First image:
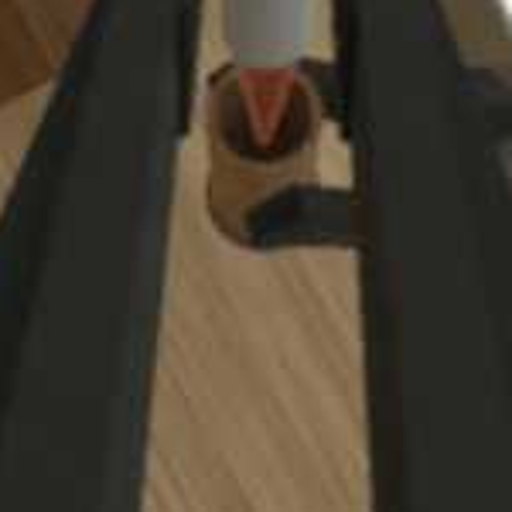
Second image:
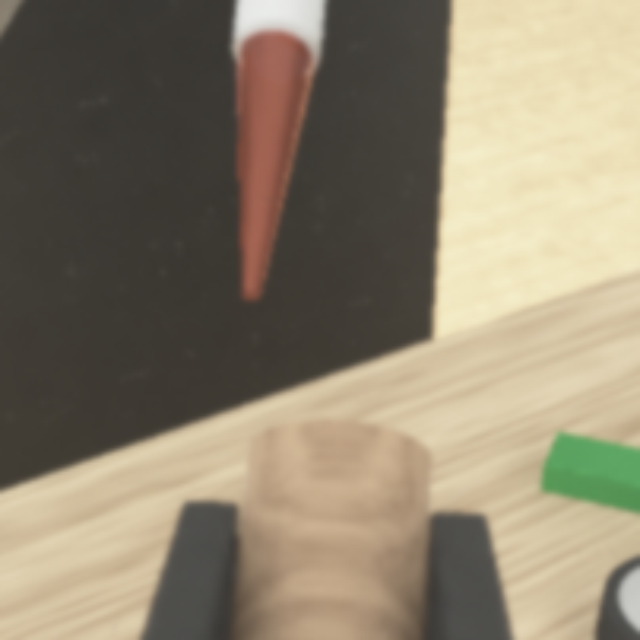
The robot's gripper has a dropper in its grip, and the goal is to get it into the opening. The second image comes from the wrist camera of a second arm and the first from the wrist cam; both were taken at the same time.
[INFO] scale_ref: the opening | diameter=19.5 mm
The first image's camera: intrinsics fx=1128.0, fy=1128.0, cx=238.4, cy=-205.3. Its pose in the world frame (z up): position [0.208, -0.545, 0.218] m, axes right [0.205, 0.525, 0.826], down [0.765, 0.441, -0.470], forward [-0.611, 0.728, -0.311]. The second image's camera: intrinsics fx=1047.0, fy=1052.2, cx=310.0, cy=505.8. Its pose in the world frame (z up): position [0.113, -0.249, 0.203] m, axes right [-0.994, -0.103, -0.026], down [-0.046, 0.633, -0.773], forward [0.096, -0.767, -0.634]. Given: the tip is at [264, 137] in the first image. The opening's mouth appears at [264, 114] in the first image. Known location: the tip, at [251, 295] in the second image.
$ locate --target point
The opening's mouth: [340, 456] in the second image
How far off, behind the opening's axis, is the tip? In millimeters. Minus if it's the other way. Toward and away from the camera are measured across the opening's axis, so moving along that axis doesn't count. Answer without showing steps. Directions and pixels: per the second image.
5.1
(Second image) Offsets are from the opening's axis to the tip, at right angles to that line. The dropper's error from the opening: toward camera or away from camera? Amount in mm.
Away from camera, 5.1 mm.
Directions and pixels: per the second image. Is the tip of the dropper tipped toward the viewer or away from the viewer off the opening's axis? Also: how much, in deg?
0 deg
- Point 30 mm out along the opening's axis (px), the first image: [265, 45]
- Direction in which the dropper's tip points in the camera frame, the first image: [0.01, 0.62, 0.78]
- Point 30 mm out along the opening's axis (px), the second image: [354, 247]
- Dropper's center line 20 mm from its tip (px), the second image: [264, 171]
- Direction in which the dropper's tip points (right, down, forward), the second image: [-0.07, 0.95, -0.32]
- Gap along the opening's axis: 24.3 mm
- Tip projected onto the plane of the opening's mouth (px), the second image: [233, 461]
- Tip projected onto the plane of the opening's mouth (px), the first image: [263, 187]
